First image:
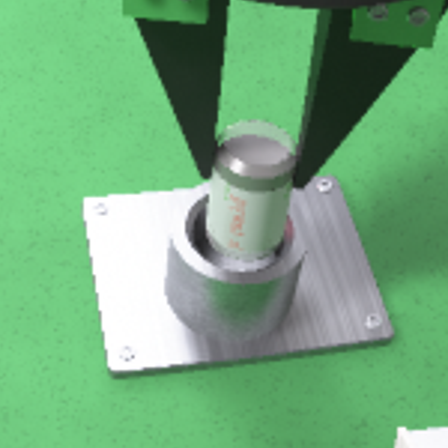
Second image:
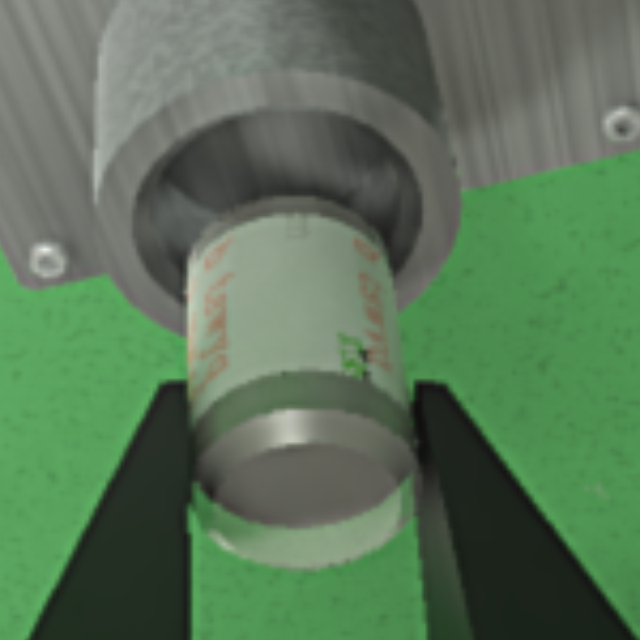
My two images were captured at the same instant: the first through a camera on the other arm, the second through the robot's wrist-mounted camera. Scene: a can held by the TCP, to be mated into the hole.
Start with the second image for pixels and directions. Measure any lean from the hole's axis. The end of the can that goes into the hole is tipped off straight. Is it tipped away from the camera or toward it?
away
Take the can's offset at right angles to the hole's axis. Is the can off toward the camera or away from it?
away
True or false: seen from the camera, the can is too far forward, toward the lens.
False
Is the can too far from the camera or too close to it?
Too far from the camera, by 4 mm.
